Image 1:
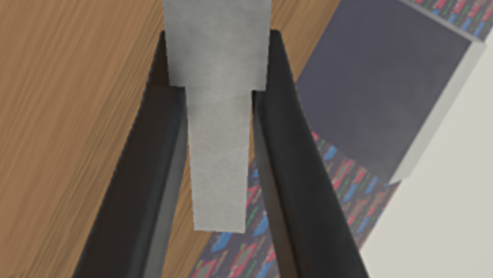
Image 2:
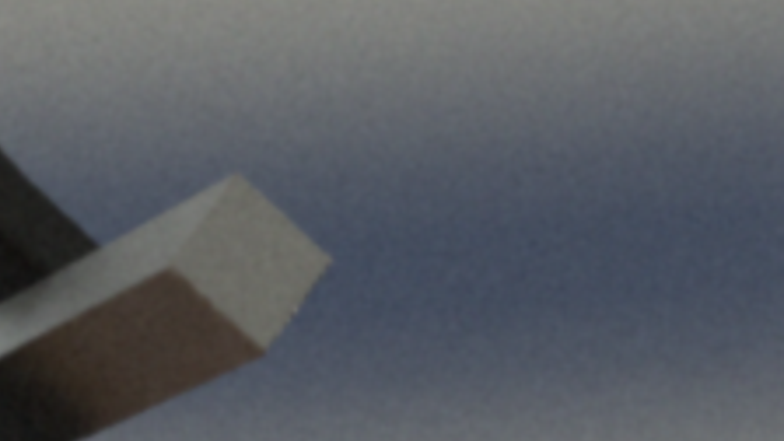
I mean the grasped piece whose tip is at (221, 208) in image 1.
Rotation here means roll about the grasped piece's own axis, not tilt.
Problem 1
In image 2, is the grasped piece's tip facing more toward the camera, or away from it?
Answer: toward
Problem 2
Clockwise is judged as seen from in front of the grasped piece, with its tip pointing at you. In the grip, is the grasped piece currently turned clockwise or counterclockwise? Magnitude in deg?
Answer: 4° counterclockwise
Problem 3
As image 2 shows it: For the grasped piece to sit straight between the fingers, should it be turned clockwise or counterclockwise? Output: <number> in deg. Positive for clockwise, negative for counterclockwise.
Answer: 4
